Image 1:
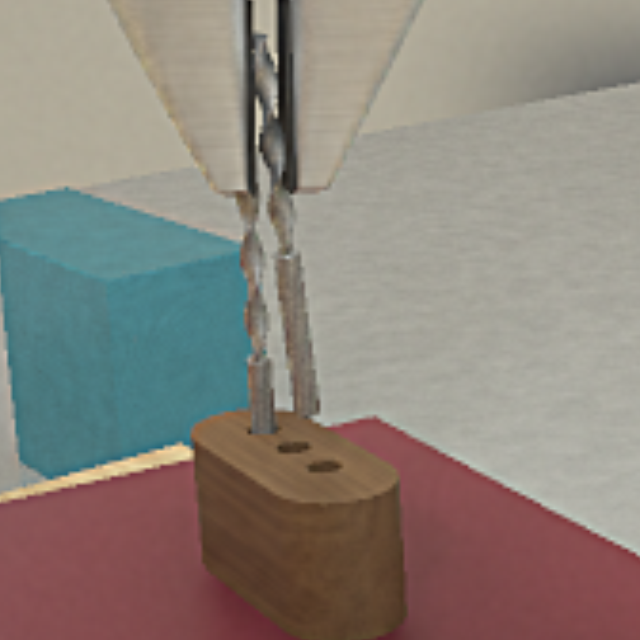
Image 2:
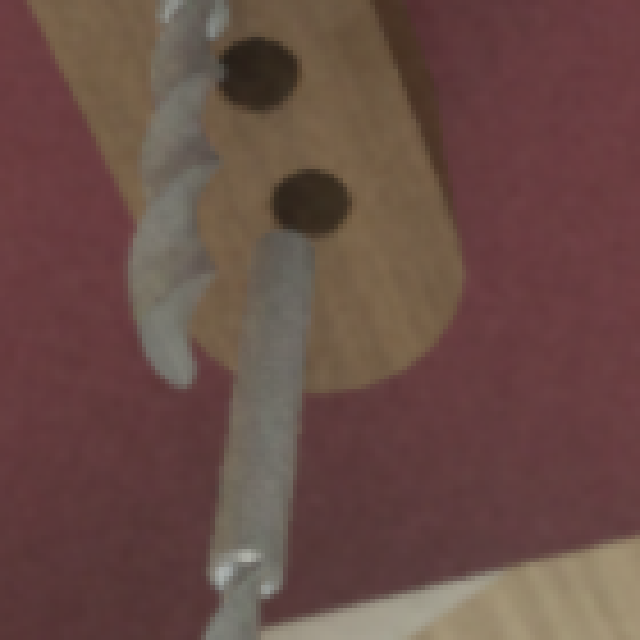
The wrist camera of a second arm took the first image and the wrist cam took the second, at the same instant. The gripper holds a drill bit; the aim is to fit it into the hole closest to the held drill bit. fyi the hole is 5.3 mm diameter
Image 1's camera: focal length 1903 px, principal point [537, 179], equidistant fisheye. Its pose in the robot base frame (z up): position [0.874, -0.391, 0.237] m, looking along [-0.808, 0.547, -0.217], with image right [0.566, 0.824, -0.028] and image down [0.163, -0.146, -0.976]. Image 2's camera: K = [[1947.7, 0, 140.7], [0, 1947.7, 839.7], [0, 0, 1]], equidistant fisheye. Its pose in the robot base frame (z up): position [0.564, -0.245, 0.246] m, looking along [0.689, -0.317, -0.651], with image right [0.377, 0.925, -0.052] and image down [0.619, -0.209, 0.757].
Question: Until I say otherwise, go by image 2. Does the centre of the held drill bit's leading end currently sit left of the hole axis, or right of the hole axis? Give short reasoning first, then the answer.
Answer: Leading end at [284, 250], hole at [311, 205]
Gap along the axis ≈ 8.3 mm
Pushed straight in, it lands at [284, 185]
Its miss has a component of 27.2 px left
Scale that way ≈ 14.97 px/mm
Offset = 27.2 / 14.97 = 1.8 mm
=> Left
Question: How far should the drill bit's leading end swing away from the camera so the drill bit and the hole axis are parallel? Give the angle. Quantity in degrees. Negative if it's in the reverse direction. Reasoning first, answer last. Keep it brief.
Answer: If it were straight, the drill bit would be seen about 32° from end-on
It's seen about 41° from end-on
Its tail end leans 41 - 32 = 9° farther from the camera, so its leading end points closer to the camera
=> 9
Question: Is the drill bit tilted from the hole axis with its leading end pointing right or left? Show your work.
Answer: Leading end at [284, 250]
30 mm back along its center line: [240, 617]
If it were straight, that would be at [286, 558]
The difference has a component of 48.4 px left
At about 19.08 px/mm, that's 48.4 / 19.08 = 2.5 mm
Its tail end leans asin(2.5 / 30) = 5° that way, so its leading end points right
=> Right
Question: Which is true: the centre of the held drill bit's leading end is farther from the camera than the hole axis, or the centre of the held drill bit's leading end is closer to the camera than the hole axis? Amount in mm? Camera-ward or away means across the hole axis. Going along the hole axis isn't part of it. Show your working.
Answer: Image 2: leading end at [284, 250], hole at [311, 205]
Image 1: leading end at [307, 413], hole at [324, 466]
Let g be the gap along the axis, d the offset away from image 2's camera, and s the offset to the right in image 2
s ≈ -1.8 mm
In image 2 it looks 2.8 mm out along the axis: 0.51 g + 0.86 d + 0.01 s = 2.8
In image 1 it looks 8.3 mm out along the axis: 0.93 g - 0.35 d + 0.05 s = 8.3
Solving: g = 8.4 mm, d = -1.7 mm
=> 1.7 mm closer
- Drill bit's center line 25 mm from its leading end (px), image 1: [288, 266]
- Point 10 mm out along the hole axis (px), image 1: [320, 405]
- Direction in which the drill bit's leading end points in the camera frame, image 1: [0.07, 0.92, 0.38]
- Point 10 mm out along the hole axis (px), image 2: [314, 285]
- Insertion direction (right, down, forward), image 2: [0.05, -0.76, 0.65]
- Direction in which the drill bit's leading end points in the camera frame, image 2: [0.13, -0.84, 0.52]
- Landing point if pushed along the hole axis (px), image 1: [311, 463]
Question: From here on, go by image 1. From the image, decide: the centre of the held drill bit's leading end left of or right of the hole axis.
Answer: Left
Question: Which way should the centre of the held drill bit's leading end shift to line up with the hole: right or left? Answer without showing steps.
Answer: Right
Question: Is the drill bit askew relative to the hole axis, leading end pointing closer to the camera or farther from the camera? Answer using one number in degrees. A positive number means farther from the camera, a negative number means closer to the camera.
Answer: 9
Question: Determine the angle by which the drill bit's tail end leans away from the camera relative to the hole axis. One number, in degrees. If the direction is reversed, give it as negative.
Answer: -9
